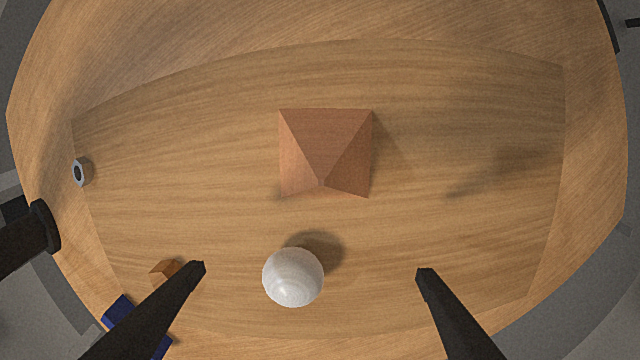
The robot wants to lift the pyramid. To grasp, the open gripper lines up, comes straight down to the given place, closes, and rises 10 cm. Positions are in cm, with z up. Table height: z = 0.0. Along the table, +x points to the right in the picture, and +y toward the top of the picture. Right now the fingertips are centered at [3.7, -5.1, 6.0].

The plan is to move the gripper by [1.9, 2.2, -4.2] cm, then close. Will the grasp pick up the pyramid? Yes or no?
No

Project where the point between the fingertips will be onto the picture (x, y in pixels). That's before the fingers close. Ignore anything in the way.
[344, 200]

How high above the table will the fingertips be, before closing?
1.8 cm

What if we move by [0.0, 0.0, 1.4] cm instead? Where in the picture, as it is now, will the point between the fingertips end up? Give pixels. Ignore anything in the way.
[303, 295]

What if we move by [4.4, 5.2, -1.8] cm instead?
[402, 159]

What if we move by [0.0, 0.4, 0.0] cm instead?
[307, 269]

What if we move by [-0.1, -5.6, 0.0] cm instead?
[307, 344]

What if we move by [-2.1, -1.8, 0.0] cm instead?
[266, 299]
